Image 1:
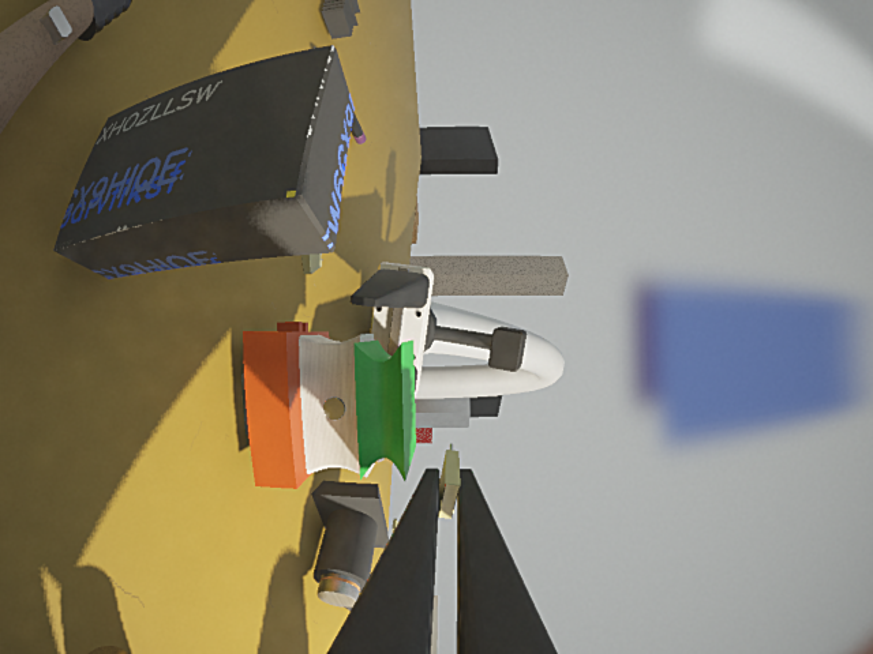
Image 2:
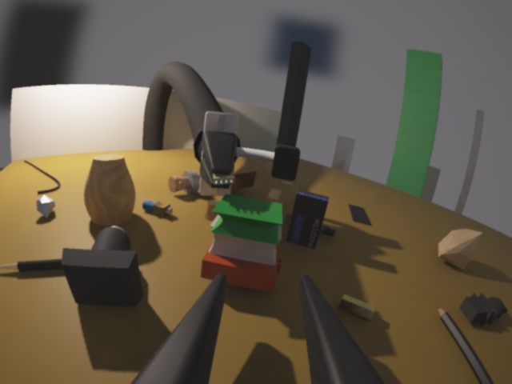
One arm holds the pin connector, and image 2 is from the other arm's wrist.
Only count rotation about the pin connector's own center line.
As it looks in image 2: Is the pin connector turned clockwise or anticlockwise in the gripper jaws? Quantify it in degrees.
Anticlockwise, 8°
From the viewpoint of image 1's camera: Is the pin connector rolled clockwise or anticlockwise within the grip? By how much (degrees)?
Clockwise, 8°
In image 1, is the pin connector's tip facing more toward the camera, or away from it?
Away
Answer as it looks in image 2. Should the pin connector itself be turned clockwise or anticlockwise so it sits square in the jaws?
Clockwise
